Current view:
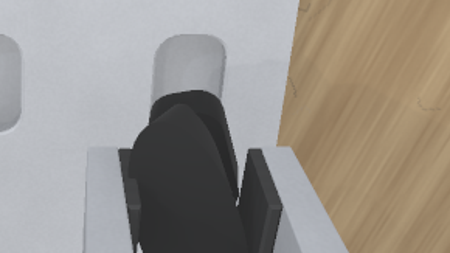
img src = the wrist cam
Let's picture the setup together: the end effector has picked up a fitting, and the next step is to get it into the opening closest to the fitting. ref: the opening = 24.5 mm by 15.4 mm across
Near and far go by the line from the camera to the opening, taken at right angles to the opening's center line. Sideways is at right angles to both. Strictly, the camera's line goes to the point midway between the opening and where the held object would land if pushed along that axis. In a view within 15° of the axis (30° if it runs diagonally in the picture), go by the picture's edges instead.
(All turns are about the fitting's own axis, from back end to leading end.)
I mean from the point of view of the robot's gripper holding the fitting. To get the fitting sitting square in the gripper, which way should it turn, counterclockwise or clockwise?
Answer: clockwise
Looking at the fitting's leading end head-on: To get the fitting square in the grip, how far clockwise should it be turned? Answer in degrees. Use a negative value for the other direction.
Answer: -18.2
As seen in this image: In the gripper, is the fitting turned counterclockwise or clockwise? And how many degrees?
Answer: counterclockwise, 18.2°
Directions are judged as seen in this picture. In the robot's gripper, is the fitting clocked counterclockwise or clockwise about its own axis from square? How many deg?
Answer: counterclockwise, 18.2°
